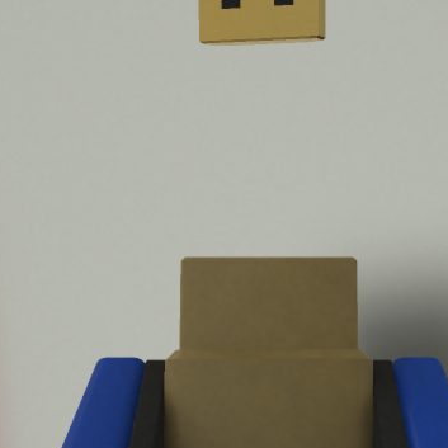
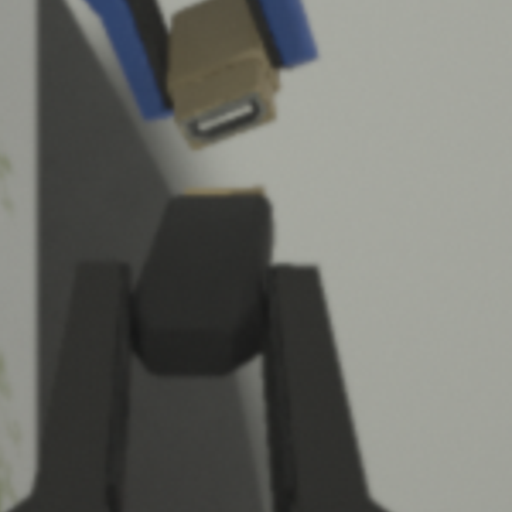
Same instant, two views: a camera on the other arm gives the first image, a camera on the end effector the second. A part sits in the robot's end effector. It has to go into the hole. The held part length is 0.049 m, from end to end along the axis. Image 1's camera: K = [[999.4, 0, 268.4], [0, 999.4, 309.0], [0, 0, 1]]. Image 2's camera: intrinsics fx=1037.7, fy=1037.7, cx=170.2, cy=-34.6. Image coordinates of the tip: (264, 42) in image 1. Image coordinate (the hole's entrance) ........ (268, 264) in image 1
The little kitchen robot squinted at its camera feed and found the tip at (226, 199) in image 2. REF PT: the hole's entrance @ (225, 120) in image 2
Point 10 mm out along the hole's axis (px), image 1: (268, 177)
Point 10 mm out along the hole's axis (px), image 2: (226, 152)
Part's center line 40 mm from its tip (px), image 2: (196, 318)
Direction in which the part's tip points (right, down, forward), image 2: [0.16, -0.19, 0.97]
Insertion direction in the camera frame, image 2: [0.02, -0.48, 0.88]
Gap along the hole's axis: 25.1 mm
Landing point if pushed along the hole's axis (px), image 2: (223, 112)
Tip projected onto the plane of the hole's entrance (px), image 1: (264, 261)

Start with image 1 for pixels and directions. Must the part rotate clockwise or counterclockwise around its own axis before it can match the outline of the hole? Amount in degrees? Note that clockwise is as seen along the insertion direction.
Counterclockwise, 20 degrees

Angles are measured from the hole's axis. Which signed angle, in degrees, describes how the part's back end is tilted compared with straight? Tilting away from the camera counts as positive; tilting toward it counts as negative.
-19°

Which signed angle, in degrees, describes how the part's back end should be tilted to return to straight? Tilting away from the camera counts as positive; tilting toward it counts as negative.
+19°

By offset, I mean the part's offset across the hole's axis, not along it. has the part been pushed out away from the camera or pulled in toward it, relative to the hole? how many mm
pulled in toward the camera, 1.9 mm

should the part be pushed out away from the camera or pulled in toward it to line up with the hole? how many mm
pushed out away from the camera, 1.9 mm
